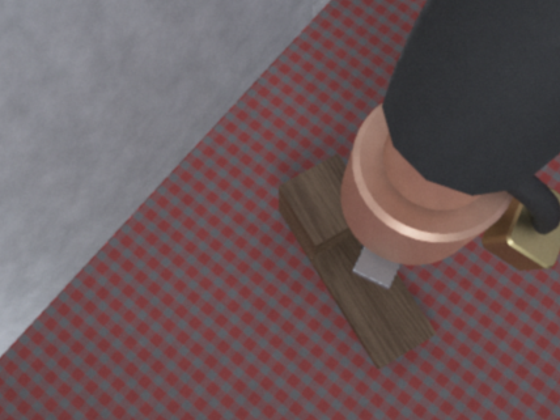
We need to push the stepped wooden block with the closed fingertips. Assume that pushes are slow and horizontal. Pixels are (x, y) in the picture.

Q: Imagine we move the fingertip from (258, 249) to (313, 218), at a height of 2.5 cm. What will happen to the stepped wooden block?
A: It slides, and turns clockwise by about 25° (seen from above).

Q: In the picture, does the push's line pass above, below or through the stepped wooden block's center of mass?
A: Above it

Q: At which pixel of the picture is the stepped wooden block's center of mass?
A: (339, 238)

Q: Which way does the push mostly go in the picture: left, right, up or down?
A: right
